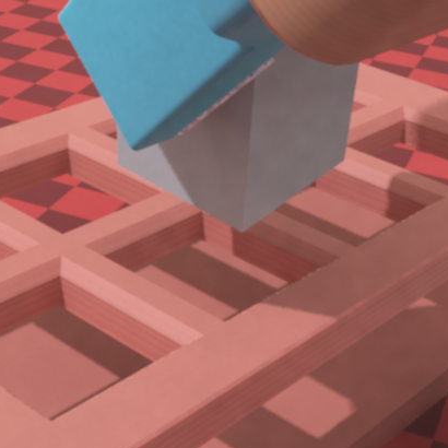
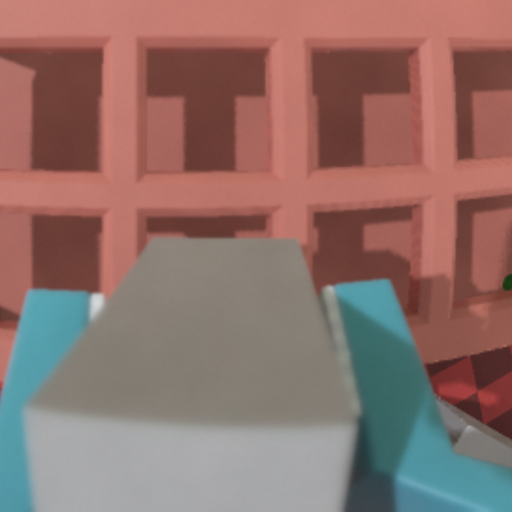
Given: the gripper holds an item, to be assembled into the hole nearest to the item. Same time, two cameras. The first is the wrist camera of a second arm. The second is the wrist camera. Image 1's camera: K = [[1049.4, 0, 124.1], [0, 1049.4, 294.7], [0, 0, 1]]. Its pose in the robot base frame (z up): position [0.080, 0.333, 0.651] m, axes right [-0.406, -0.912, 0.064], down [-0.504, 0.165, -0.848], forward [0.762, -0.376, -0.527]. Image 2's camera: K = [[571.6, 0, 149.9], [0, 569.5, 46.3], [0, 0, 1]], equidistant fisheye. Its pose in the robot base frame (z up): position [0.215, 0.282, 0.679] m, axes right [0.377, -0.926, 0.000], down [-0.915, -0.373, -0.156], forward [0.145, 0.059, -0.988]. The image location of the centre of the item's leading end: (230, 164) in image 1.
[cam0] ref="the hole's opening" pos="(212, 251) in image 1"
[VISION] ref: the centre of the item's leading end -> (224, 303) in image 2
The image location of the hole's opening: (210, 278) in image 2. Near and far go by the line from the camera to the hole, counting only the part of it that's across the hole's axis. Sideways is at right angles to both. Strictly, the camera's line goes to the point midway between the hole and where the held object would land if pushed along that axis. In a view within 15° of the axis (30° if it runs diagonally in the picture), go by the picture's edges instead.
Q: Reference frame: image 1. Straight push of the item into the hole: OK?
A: Not yet. Tilt the item's rear end 3 degrees right and 10 degrees away from the camera, pivoting on its tip. Shift the item 1 mm left. Then push it straight in.
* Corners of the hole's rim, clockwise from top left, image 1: (101, 246), (203, 201), (322, 256), (224, 312)
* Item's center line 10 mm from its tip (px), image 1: (235, 101)
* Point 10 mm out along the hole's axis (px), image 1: (220, 189)
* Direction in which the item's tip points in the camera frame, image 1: [0.01, 0.75, 0.66]
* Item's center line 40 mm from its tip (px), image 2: (201, 444)
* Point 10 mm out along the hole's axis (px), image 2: (216, 293)
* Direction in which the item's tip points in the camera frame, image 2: [0.17, 0.09, 0.98]
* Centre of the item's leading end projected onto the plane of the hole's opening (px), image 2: (214, 282)
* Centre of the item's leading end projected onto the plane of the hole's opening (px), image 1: (219, 251)
